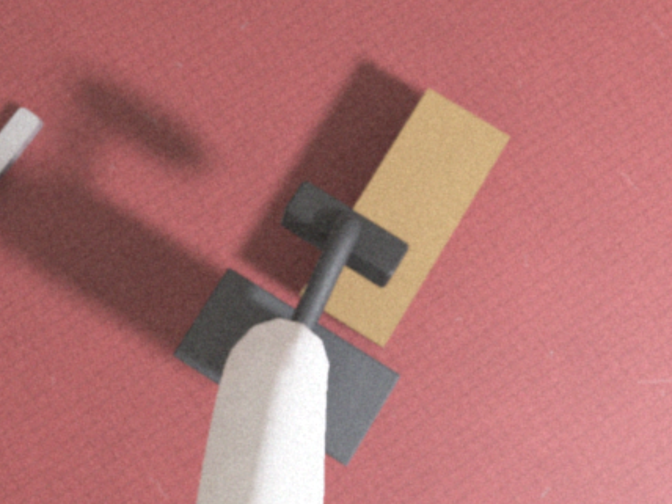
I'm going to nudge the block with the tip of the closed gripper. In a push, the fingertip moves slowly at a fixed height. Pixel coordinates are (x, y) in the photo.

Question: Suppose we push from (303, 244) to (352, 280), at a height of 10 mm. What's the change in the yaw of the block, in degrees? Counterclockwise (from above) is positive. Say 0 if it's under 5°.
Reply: 19
